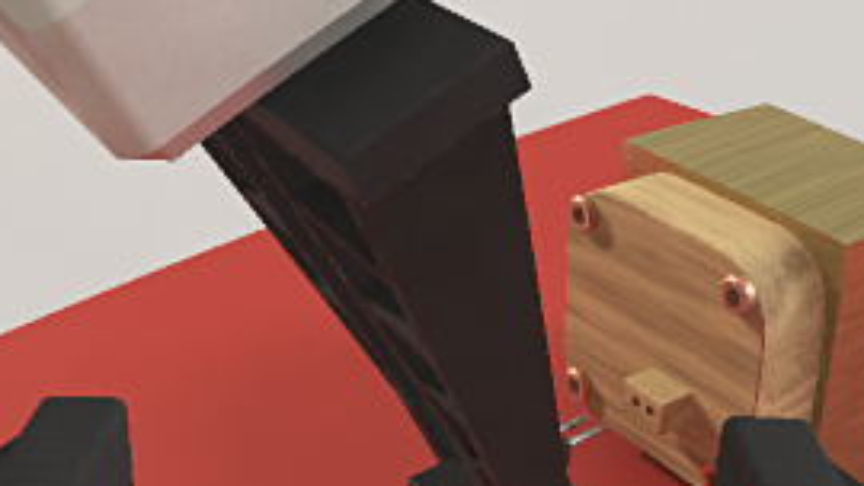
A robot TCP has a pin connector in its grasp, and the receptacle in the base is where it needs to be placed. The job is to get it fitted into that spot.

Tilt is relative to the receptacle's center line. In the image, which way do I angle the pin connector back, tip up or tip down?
Tip down
